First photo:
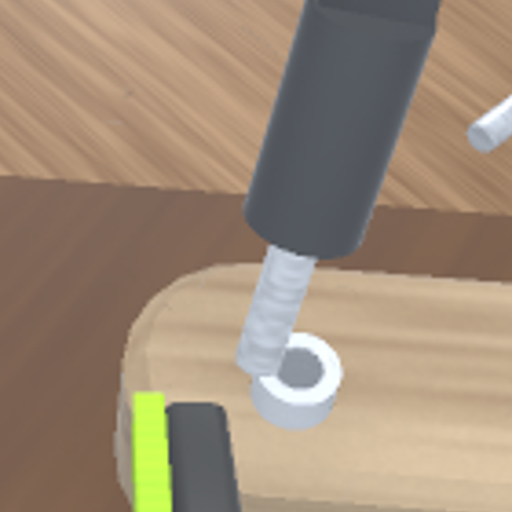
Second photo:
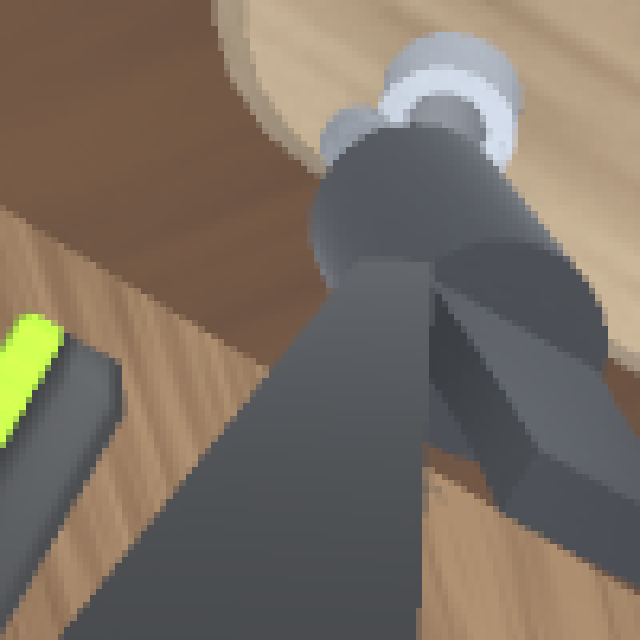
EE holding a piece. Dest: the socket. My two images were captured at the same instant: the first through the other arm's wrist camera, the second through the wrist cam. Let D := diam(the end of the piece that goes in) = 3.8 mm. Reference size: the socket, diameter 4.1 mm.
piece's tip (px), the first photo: [257, 362]
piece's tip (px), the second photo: [357, 141]
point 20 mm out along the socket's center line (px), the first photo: [337, 221]
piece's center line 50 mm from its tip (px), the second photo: [598, 505]
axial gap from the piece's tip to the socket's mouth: 2.8 mm

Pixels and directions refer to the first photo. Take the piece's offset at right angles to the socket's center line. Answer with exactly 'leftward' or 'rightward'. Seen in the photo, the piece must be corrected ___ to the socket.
rightward
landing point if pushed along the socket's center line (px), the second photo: [363, 116]
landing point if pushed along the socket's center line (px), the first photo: [252, 381]

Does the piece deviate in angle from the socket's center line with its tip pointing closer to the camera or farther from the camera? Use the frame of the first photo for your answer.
closer

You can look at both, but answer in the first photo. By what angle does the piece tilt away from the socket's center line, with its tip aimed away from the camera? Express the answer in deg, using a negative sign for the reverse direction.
-19.8
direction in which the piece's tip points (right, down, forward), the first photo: [-0.20, 0.82, 0.53]
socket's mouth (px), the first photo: [298, 367]
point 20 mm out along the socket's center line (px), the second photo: [405, 330]
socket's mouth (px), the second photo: [445, 131]

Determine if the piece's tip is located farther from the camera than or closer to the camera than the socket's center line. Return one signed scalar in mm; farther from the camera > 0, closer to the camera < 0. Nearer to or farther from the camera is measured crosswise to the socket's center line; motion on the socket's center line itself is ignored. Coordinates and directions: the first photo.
-2.4
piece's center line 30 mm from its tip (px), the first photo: [362, 40]

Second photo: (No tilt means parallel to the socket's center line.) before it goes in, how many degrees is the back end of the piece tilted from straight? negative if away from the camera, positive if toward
+14.8°
